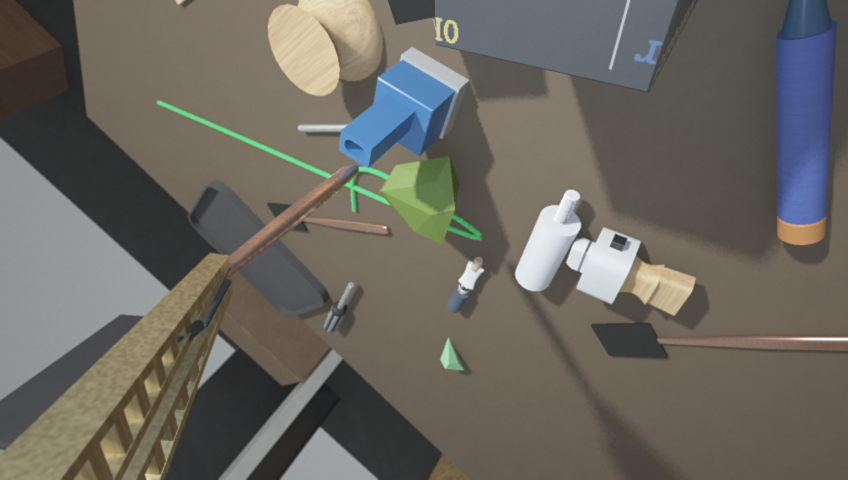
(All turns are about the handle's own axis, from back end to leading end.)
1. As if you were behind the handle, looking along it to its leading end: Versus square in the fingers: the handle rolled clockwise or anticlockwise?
anticlockwise

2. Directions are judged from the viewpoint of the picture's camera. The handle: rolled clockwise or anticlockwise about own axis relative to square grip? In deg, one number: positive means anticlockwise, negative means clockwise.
22

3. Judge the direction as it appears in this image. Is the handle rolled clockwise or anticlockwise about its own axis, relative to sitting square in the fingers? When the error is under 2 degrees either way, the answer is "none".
anticlockwise

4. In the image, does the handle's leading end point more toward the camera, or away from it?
away

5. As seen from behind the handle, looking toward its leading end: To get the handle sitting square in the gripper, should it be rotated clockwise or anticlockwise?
clockwise
